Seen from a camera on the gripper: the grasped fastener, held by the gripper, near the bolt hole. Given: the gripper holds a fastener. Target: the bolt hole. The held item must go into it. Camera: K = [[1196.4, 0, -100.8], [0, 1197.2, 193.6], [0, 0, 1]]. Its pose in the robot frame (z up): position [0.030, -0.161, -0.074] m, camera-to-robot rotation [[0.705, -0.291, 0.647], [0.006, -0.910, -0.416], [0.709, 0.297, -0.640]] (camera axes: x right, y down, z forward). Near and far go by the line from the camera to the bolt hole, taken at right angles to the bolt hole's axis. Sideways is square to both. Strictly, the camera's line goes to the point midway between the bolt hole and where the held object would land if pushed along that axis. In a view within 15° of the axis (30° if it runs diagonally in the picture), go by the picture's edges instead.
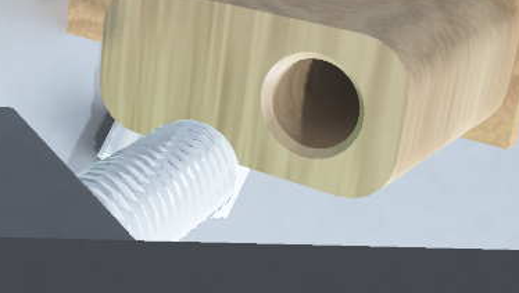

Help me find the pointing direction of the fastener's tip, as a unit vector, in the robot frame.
[0.99, -0.05, -0.13]
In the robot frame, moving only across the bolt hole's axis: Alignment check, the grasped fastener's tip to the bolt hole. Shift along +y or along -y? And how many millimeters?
0.0 mm
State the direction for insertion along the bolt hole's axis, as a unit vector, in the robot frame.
[1.00, 0.01, 0.00]
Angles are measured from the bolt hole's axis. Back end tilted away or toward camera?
toward
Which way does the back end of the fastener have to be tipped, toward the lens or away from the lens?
Away from the lens
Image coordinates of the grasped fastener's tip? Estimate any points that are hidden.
[192, 167]
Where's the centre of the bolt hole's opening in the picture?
[310, 106]
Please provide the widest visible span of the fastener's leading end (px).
94
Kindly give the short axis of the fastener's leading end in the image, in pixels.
83
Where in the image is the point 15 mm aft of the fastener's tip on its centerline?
[148, 195]
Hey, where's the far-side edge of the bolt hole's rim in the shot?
[274, 125]
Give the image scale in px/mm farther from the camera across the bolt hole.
5.2
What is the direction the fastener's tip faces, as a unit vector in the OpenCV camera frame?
[0.61, -0.28, 0.74]
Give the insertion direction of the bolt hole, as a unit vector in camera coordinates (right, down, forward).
[0.70, -0.30, 0.64]
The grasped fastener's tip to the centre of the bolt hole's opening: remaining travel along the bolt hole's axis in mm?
37.8 mm
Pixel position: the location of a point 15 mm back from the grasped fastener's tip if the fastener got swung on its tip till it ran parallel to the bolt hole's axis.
[136, 196]
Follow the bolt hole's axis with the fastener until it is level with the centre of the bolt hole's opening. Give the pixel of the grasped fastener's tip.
[310, 105]
